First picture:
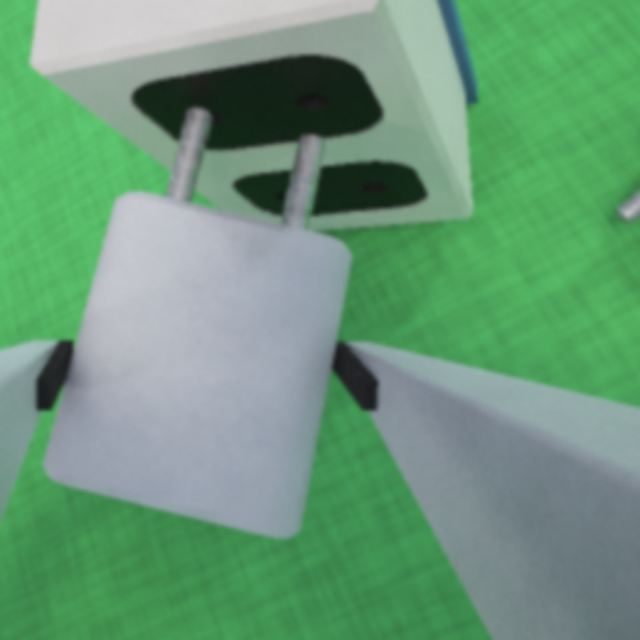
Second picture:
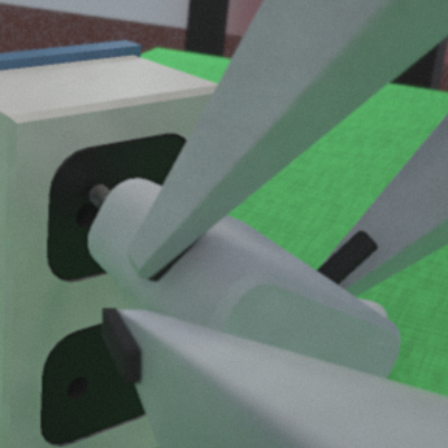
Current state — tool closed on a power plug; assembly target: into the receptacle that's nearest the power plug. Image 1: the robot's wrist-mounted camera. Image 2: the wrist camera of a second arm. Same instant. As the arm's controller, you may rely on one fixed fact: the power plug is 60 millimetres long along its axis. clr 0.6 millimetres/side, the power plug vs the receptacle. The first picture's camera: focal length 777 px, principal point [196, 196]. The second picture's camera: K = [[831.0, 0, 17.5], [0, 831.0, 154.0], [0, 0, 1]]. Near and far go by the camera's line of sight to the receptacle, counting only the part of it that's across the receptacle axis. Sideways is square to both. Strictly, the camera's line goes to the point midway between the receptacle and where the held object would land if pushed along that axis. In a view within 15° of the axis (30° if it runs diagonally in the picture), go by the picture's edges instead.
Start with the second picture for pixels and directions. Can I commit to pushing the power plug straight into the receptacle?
No. Swing the power plug's tail end 5° toward the top of the picture and 10° to the far side, pivoting on its leading end. Turn it 27° counterclockwise, as seen from its tail end. Shift the power plug 1.0 mm toward the bottom of the picture. Then guide it straight in.

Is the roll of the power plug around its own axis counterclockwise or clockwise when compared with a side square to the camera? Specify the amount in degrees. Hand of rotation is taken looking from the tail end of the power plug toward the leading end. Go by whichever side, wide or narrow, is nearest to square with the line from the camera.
counterclockwise, 14°

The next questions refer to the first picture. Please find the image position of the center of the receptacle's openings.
[258, 109]

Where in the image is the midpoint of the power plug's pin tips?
[256, 124]

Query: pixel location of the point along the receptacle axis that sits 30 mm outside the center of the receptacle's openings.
[253, 285]

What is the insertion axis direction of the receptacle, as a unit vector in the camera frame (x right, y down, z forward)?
[0.05, -0.95, 0.32]

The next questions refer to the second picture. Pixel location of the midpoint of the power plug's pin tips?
[132, 208]

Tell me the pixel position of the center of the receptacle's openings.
[123, 207]

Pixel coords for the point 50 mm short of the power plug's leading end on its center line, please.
[269, 320]

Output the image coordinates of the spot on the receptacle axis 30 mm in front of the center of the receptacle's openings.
[217, 263]

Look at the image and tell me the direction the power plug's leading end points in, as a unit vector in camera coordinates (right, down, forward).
[-0.32, -0.31, 0.90]

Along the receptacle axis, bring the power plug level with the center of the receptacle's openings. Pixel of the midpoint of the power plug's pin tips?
[124, 202]

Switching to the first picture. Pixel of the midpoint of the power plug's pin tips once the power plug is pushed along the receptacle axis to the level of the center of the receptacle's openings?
[257, 107]
